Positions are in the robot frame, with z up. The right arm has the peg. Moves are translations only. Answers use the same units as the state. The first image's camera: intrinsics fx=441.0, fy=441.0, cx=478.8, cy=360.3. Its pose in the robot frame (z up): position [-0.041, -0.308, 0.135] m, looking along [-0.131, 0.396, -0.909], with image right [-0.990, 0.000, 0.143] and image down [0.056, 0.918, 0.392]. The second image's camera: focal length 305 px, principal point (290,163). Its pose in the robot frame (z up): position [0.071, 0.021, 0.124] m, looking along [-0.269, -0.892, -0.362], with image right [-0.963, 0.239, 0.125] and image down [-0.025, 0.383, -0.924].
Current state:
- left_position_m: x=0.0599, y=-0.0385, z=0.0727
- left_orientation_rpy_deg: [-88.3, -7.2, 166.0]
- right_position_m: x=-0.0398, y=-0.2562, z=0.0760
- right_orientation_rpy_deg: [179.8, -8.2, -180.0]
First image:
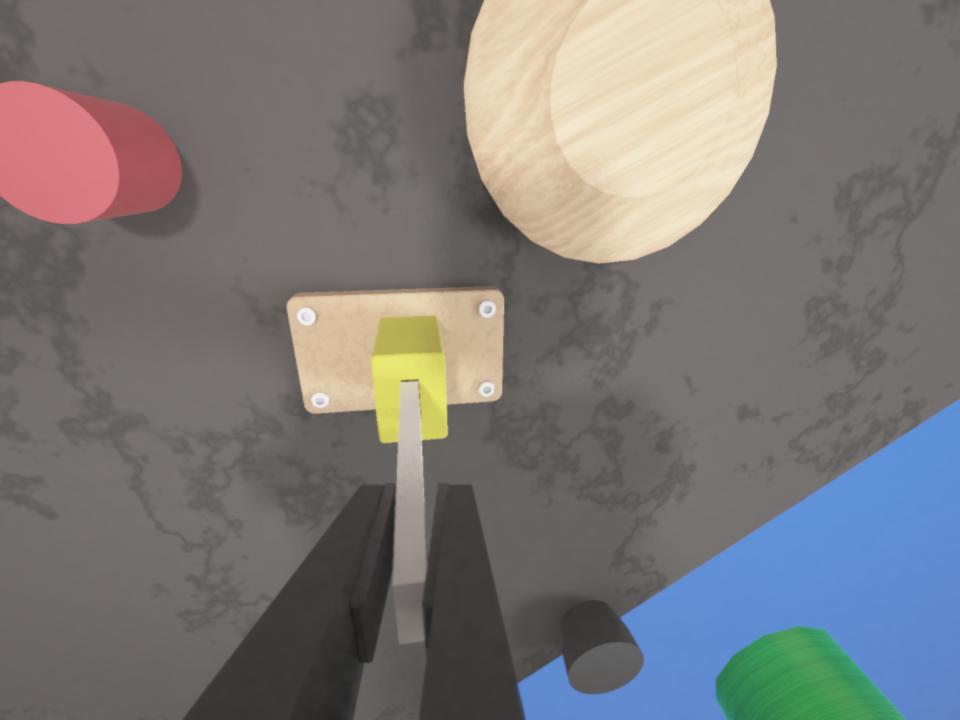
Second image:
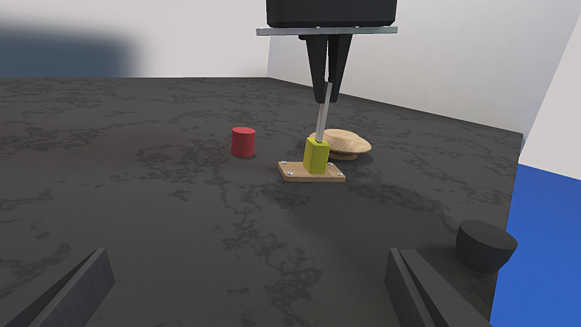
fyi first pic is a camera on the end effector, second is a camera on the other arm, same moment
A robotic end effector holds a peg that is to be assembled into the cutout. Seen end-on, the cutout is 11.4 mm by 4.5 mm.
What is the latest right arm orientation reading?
[179.8, -8.2, -180.0]

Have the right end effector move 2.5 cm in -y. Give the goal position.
x=-0.0398, y=-0.2812, z=0.0760
